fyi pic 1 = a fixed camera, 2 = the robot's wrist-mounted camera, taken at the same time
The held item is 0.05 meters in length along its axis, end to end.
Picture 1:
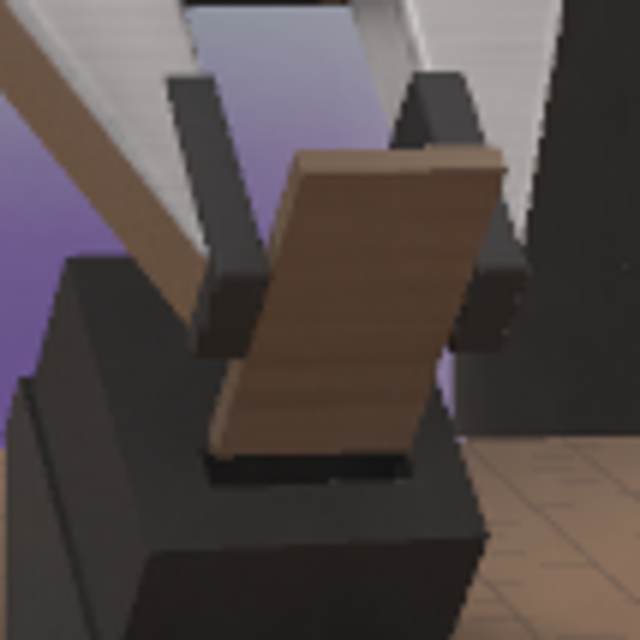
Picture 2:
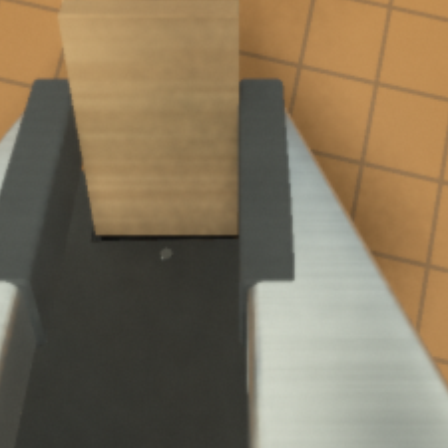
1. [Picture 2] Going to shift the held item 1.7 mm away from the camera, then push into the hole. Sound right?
Yes. It's already straight, so go ahead.
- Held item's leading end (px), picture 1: (308, 443)
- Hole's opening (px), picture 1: (309, 465)
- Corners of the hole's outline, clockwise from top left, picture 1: (201, 454), (405, 445), (416, 477), (211, 486)
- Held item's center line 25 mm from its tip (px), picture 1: (353, 306)
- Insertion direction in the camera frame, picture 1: [-0.14, 0.67, 0.73]
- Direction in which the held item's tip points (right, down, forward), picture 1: [-0.14, 0.67, 0.73]
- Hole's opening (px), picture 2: (168, 225)
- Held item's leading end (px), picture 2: (167, 226)
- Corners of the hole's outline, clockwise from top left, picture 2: (97, 214), (240, 211), (241, 237), (93, 239)
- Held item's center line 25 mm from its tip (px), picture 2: (159, 130)
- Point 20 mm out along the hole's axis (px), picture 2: (162, 152)
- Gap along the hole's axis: 2.2 mm
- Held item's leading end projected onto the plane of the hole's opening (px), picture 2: (168, 234)
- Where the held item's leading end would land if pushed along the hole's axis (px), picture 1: (304, 454)
